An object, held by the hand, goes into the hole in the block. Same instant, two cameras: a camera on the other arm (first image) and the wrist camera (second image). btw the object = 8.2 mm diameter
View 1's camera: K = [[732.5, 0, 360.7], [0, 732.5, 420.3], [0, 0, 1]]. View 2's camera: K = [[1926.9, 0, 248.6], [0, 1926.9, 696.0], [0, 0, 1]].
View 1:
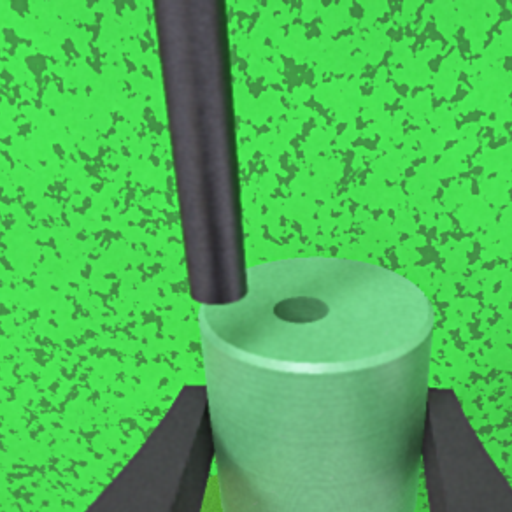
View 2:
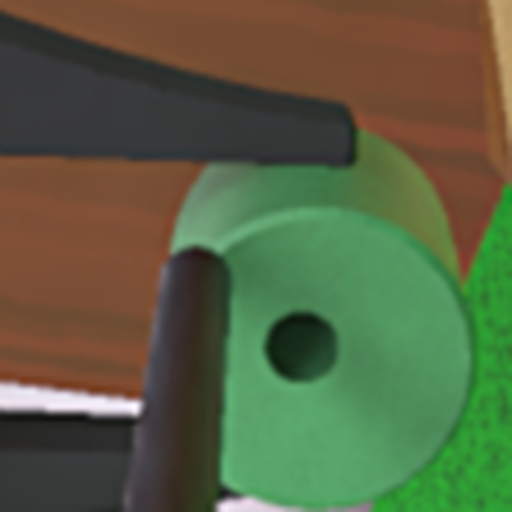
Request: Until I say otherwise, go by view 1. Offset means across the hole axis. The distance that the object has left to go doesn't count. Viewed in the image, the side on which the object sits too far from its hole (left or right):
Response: Left
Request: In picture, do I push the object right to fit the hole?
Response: Yes
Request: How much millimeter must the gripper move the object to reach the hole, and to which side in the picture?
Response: 12 mm to the right
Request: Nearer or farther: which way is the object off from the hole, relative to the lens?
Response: Nearer
